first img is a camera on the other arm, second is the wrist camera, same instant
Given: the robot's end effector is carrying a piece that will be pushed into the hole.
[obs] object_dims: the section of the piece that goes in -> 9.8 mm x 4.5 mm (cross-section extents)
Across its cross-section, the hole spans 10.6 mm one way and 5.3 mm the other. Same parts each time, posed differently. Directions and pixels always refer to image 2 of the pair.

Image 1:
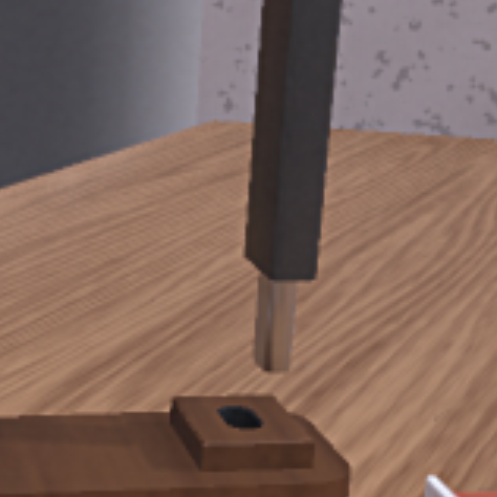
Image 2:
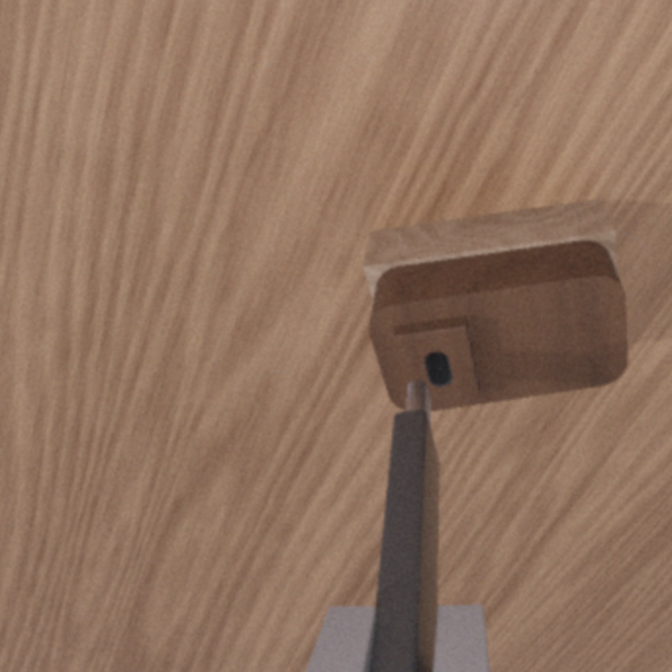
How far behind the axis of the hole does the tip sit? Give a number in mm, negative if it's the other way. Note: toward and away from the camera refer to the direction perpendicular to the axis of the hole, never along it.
+1.1

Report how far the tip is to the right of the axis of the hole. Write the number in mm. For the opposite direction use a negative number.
-4.3

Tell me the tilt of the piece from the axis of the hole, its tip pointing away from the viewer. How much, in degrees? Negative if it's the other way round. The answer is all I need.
0

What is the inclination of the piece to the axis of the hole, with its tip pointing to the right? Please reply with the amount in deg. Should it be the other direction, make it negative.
0

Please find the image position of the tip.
(419, 395)

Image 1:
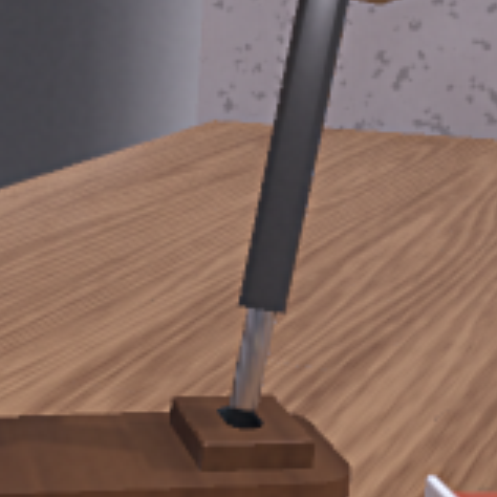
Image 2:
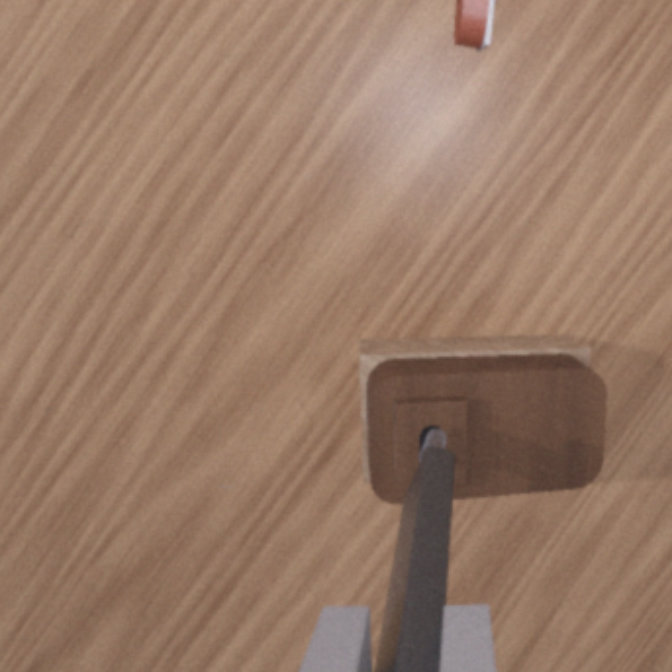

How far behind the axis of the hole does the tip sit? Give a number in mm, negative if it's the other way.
-1.4

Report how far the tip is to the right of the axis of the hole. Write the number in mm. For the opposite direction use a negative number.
+0.5

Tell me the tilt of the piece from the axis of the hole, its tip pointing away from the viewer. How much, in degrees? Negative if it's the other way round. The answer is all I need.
-7

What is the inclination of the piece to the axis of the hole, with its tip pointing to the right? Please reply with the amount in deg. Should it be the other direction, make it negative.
+13

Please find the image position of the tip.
(433, 444)

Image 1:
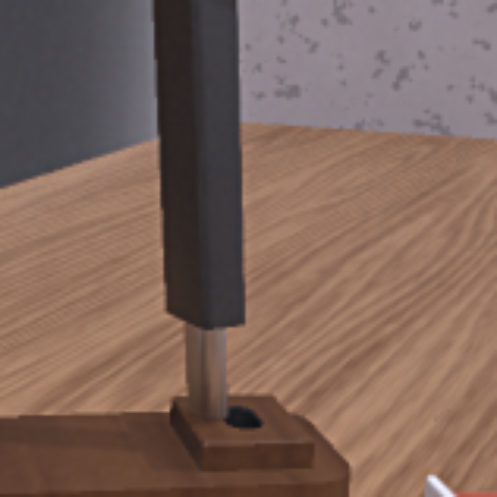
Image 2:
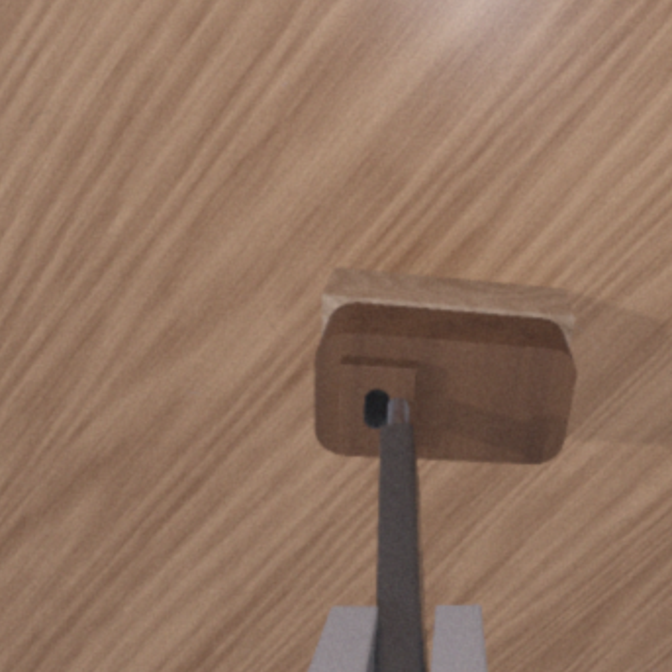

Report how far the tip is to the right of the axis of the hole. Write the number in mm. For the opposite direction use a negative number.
+5.4

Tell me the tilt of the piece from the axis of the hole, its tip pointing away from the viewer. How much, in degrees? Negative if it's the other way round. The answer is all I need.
-4

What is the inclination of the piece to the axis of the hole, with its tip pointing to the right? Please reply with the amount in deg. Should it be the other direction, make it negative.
-5

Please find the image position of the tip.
(399, 413)

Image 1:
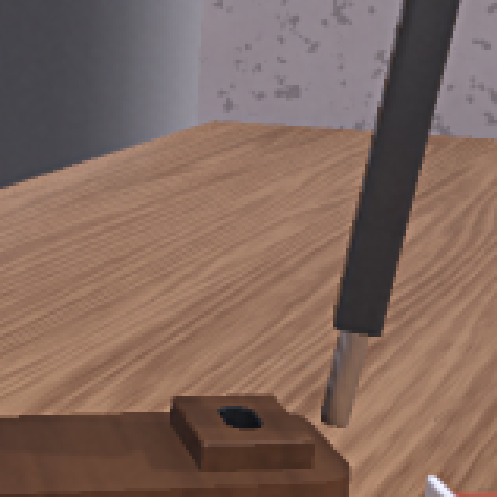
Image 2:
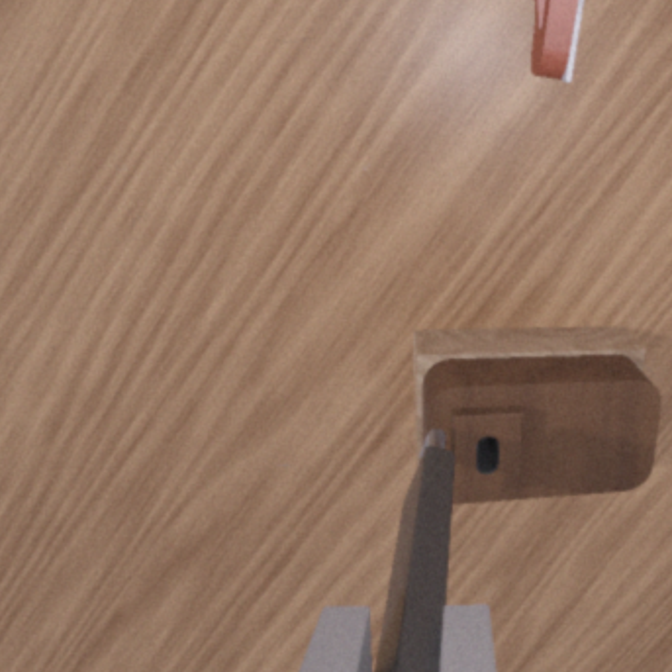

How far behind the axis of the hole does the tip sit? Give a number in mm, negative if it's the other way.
-7.5

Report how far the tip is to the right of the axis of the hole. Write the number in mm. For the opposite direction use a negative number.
-12.8

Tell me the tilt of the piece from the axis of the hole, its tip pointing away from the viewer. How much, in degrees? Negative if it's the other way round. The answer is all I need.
0

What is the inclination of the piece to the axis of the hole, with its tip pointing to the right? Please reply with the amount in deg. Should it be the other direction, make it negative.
+8

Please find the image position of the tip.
(433, 444)
